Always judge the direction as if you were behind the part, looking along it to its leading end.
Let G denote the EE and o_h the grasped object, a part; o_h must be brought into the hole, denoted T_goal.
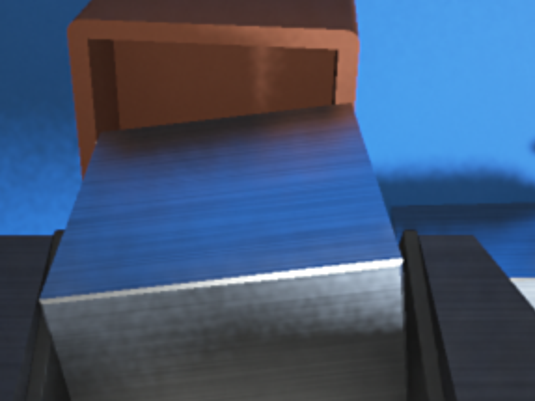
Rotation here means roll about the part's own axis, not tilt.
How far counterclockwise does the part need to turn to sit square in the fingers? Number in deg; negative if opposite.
-8

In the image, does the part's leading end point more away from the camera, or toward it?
away
